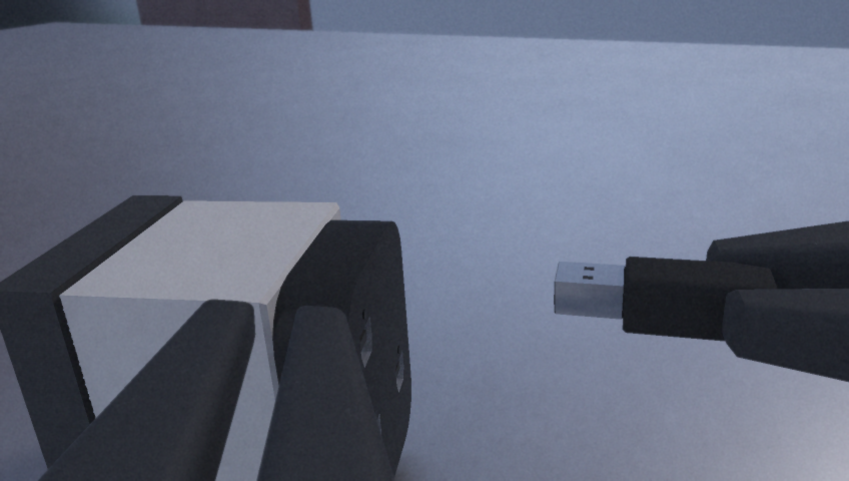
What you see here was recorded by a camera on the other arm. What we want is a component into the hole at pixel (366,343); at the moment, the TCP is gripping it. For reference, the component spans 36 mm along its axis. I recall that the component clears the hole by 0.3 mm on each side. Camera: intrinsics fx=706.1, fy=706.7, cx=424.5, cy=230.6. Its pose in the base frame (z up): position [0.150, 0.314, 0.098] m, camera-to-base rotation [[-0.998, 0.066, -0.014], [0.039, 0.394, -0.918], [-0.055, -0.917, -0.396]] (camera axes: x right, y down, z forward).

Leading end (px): [555, 288]
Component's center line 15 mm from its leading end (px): [641, 294]
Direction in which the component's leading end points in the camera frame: [-0.96, -0.05, 0.26]
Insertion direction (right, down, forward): [-0.98, -0.02, 0.18]
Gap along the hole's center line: 37.3 mm
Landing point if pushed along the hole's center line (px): [358, 282]
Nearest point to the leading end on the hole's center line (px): [554, 351]
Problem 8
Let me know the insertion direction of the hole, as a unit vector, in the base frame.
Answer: [0.98, -0.21, 0.00]
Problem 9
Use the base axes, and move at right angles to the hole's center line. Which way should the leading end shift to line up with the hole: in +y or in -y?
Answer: -y
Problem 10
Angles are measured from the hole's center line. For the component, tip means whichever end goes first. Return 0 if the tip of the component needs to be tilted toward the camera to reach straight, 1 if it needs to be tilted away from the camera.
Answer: 0
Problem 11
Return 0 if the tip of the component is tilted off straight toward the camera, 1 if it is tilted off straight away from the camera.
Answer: 1
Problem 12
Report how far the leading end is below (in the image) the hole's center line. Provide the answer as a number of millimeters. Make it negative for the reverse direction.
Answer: -11.7
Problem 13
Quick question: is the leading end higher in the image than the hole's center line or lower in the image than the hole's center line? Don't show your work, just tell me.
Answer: Higher
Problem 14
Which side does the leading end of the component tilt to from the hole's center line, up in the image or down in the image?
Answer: Up
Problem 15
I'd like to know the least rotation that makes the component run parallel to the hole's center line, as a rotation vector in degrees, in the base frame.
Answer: [0, 0, 5]
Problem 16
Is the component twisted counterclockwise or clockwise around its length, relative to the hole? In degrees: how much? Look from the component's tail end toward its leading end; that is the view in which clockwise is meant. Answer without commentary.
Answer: 0°
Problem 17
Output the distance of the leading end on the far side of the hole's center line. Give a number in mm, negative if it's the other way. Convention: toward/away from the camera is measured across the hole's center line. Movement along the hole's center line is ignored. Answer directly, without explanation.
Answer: -8.6
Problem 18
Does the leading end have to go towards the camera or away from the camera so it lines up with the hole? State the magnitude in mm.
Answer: 8.6 mm away
